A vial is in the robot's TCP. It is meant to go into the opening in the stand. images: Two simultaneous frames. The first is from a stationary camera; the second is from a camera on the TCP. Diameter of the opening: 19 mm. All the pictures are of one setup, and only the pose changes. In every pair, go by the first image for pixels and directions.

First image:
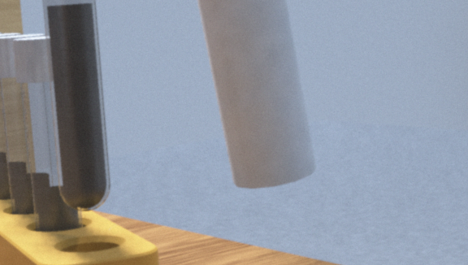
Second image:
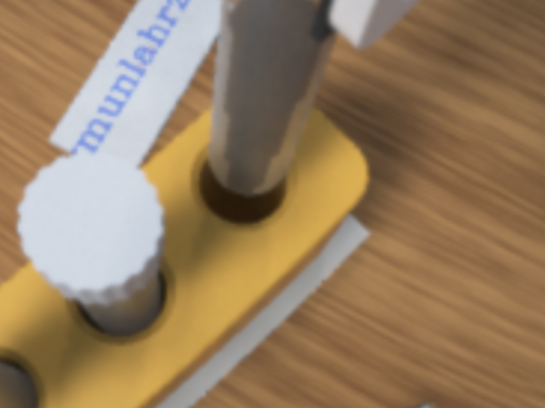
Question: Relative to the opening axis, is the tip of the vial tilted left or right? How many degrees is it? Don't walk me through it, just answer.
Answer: 0 degrees

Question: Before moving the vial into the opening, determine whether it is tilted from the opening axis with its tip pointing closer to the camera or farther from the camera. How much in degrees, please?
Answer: 0 degrees

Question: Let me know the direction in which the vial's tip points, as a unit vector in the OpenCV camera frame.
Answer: [0.07, 0.98, 0.17]

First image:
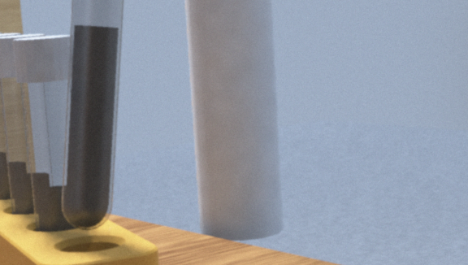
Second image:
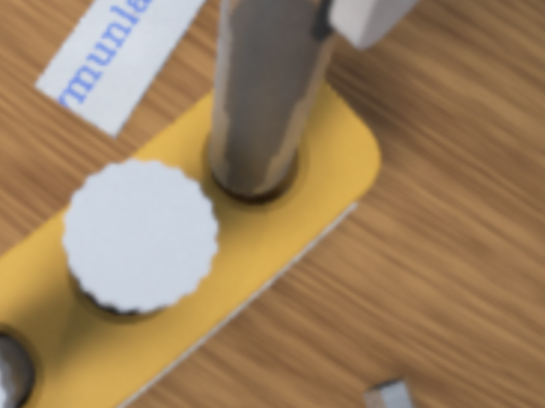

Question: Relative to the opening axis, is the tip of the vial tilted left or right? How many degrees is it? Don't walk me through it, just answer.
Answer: 8 degrees left

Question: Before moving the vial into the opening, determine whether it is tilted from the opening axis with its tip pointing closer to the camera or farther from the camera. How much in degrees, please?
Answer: 2 degrees closer

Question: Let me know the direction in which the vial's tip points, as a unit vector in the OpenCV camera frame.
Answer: [-0.06, 0.99, 0.12]

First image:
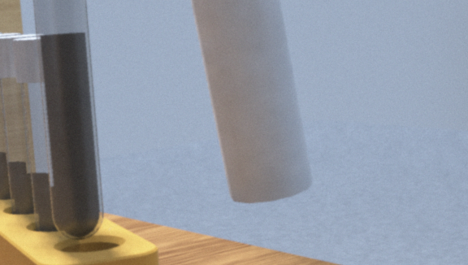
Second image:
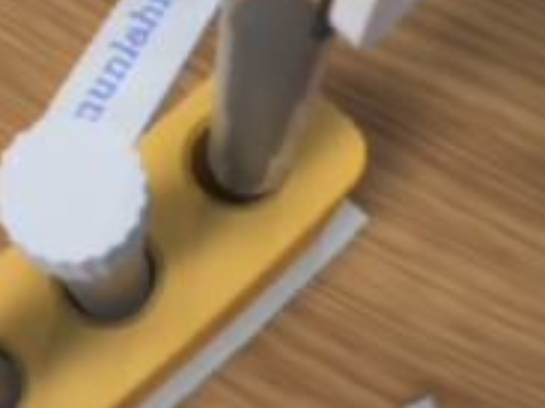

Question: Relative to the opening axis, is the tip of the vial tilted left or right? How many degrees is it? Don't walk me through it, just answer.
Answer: 0 degrees

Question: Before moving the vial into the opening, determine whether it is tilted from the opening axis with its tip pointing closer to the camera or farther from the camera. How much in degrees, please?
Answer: 0 degrees

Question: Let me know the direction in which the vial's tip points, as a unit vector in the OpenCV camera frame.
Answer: [0.07, 0.98, 0.17]

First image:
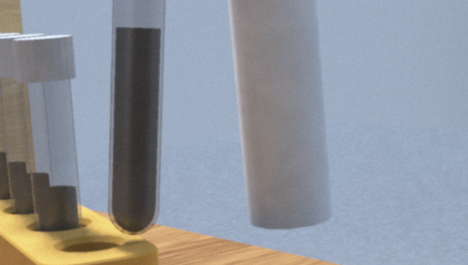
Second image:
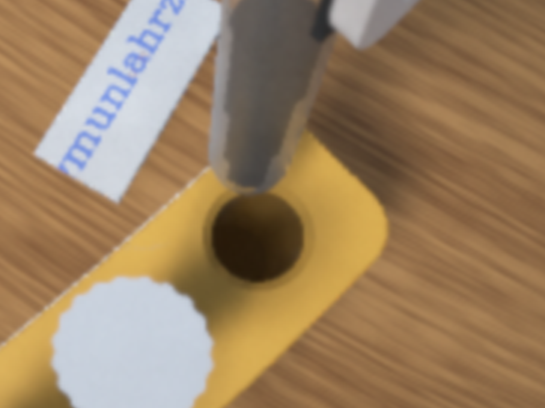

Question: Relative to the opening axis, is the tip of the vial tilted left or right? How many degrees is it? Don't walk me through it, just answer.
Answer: 6 degrees left

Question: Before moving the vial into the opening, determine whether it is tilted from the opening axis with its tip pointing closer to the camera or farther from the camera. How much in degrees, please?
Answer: 1 degree closer

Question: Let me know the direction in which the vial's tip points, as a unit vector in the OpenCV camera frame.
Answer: [-0.03, 0.99, 0.14]

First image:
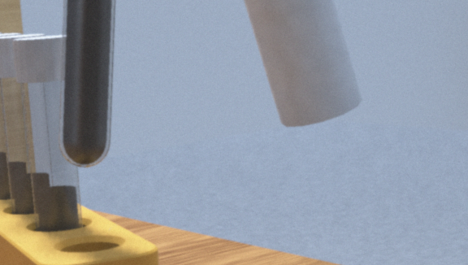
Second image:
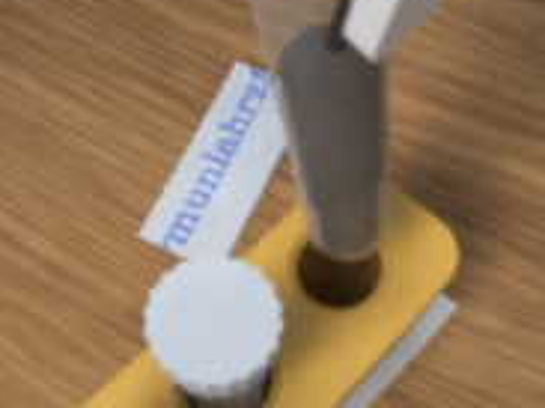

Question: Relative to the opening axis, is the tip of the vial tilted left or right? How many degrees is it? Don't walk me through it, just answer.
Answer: 7 degrees left

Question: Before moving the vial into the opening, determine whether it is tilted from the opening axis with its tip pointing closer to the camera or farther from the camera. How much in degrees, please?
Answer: 5 degrees closer

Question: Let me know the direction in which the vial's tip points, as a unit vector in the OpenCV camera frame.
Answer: [-0.04, 1.00, 0.08]
